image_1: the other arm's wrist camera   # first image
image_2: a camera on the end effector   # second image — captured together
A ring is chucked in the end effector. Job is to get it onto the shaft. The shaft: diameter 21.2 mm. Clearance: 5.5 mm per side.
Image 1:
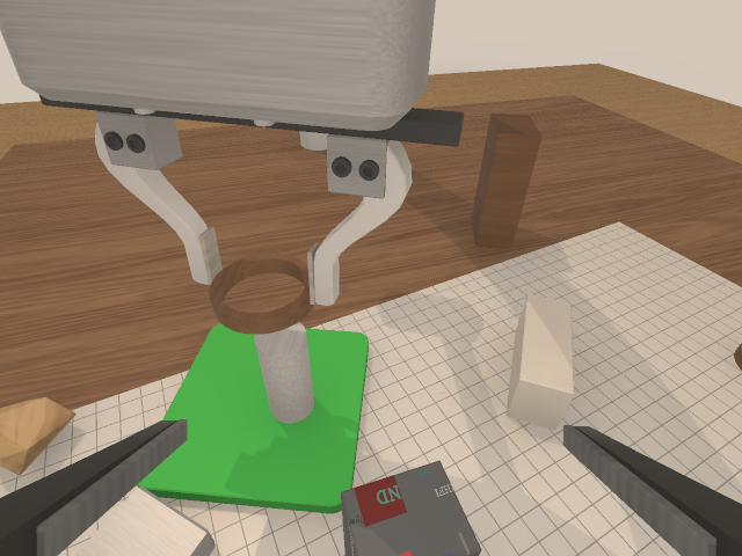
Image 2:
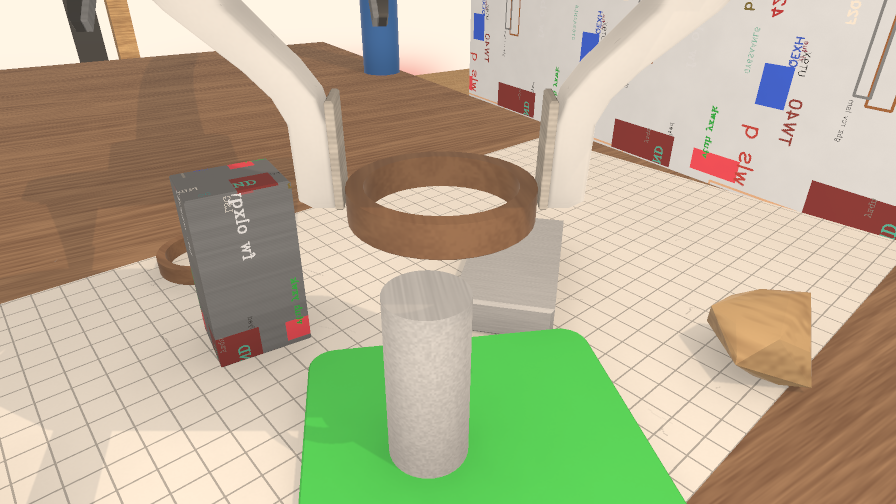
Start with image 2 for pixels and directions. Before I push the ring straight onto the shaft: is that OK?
Yes. It's lined up and straight, so push it straight on.
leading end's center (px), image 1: [266, 298]
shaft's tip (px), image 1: [280, 335]
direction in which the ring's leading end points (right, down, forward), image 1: [-0.01, 0.78, 0.62]
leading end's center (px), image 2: [441, 214]
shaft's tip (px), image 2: [426, 293]
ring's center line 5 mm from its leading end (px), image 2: [441, 193]
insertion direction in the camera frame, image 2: [0.00, 0.88, 0.47]
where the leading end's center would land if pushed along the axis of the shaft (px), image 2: [441, 294]
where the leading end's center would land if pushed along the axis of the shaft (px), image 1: [272, 333]
